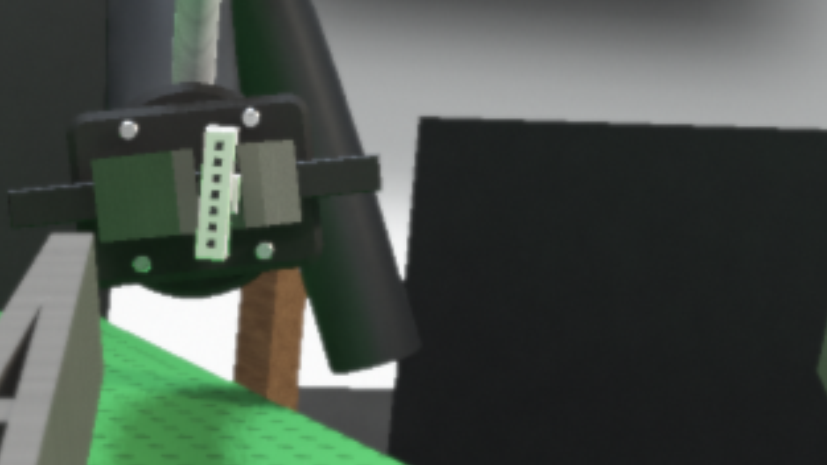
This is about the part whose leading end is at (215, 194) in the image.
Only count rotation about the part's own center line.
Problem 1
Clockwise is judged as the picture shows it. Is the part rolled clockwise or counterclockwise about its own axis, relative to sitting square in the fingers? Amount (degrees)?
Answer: 11° clockwise
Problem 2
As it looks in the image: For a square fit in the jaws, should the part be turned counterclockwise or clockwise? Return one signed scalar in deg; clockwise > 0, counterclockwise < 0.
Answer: -11
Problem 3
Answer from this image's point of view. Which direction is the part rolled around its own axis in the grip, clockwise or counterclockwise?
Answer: Clockwise
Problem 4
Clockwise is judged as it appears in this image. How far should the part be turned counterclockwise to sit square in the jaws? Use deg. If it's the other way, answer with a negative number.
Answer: 11
